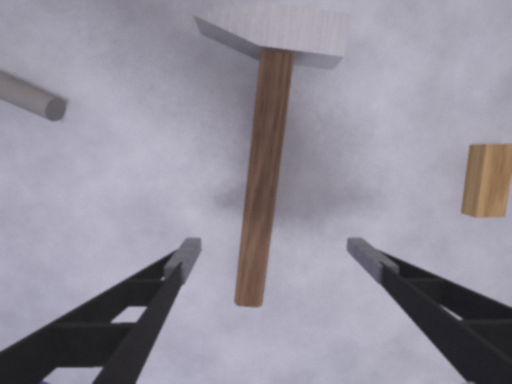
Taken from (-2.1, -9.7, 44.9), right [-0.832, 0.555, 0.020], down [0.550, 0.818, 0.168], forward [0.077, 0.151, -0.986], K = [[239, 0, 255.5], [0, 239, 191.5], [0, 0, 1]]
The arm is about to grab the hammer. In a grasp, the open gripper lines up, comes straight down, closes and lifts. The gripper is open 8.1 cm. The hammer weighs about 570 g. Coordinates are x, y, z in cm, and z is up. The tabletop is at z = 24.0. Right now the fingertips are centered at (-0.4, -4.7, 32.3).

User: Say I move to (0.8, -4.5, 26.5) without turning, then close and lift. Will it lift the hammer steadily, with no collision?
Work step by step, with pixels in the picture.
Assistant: Open fingertips: (206, 226) and (307, 226)
Their height above the table: 2.5 cm
Way in: clear.
Between the pads: nothing. They close 0.5 cm short of it.
Answer: No.

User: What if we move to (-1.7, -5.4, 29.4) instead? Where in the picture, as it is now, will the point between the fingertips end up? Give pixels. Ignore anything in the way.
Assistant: (281, 209)

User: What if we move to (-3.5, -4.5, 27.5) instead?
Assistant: (304, 199)

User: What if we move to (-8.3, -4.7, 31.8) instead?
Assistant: (394, 164)

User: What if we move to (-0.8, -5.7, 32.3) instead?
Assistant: (271, 227)
